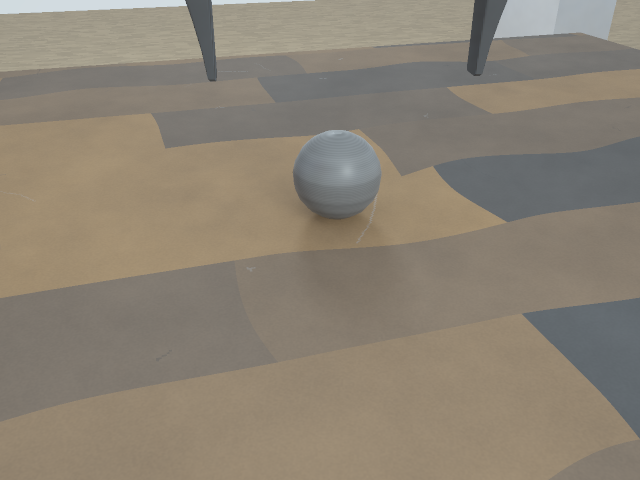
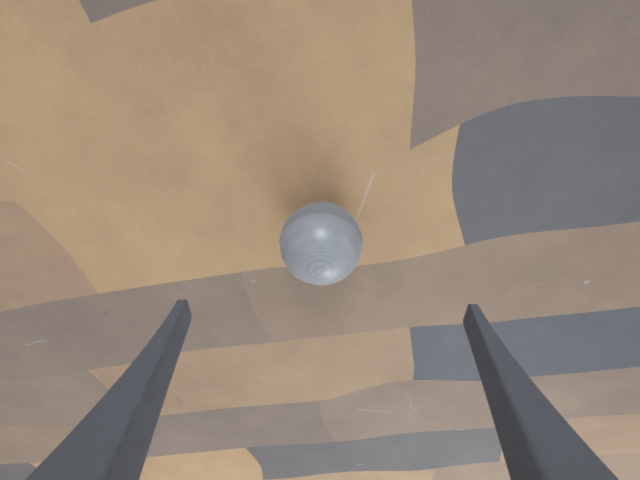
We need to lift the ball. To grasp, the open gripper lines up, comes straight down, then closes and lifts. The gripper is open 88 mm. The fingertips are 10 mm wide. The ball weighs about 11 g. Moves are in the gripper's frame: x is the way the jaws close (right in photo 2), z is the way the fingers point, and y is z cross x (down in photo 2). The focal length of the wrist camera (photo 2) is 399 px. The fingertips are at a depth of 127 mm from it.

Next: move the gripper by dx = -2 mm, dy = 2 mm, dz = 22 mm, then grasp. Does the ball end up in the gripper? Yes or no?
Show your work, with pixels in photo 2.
Open fingertips: (203, 267) and (443, 271)
Their height above the table: 30 mm
Way in: clear.
The fingers overlap it by 2 mm from their tips.
They meet a corner or a slope.
That's too steep for friction to hold.
Answer: No
